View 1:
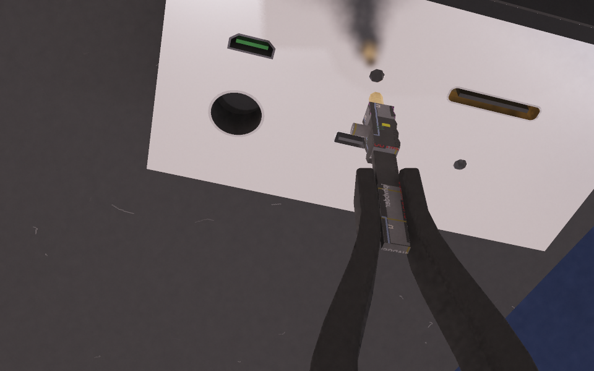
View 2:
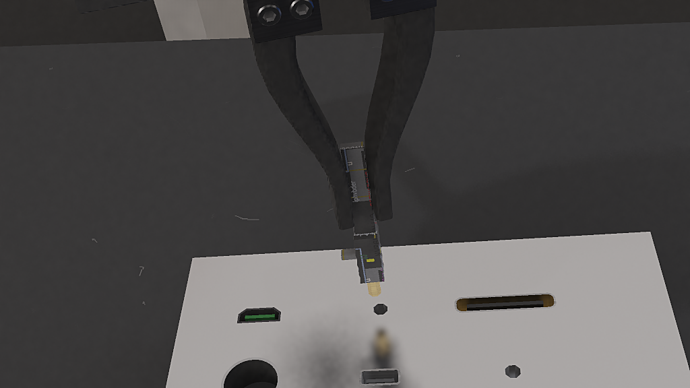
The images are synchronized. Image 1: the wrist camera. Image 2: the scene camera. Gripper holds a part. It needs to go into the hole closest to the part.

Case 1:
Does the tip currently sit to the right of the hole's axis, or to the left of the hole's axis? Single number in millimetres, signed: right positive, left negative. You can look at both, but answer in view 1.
-1.4

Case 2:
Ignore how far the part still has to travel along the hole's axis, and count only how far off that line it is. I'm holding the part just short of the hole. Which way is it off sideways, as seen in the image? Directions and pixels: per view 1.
Left.

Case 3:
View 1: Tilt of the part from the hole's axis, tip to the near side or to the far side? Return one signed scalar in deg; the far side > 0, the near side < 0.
0.0
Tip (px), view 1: (375, 97)
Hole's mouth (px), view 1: (376, 75)
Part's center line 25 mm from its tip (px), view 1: (381, 141)
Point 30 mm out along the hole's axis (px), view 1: (384, 125)
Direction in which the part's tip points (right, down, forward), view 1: [0.03, -0.66, 0.75]
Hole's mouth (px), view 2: (380, 309)
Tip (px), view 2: (374, 291)
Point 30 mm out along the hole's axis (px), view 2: (372, 254)
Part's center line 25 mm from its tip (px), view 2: (367, 244)
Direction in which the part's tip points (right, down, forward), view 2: [0.12, 0.71, 0.70]
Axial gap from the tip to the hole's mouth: 11.9 mm
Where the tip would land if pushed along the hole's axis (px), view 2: (378, 312)
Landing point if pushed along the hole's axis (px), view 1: (373, 79)

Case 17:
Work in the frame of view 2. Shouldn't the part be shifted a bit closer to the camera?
No
